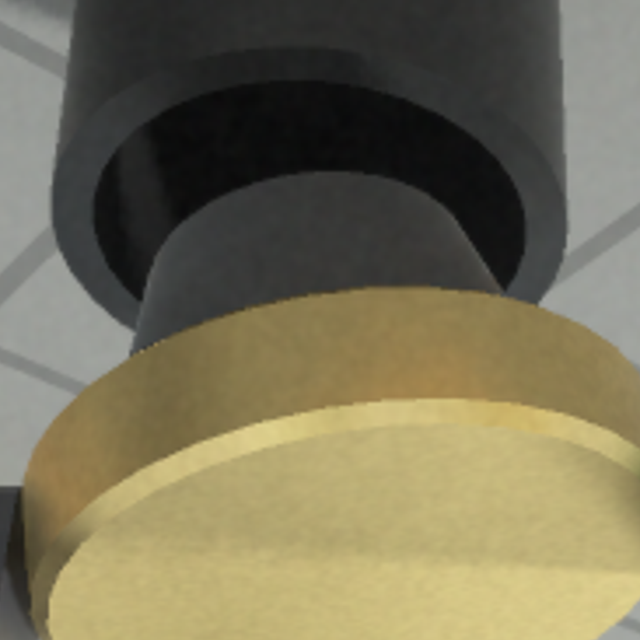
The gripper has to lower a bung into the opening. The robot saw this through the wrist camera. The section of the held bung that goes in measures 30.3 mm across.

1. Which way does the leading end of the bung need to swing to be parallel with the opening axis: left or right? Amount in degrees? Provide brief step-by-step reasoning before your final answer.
Leading end at (310, 279)
20 mm back along its center line: (350, 520)
If it were straight, that would be at (299, 519)
The difference has a component of 51.5 px right
At about 15.11 px/mm, that's 51.5 / 15.11 = 3.4 mm
Its rear end leans asin(3.4 / 20) = 10° that way, so its leading end points left
Answer: right, 10 degrees
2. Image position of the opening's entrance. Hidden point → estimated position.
(311, 236)
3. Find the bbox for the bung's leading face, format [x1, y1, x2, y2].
[149, 172, 467, 371]
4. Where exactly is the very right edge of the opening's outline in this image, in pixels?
(524, 249)
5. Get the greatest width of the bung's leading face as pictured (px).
320 px
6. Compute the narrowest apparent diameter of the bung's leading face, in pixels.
195 px
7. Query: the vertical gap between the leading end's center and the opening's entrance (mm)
3.9 mm
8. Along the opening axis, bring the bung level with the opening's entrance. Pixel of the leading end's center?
(312, 236)
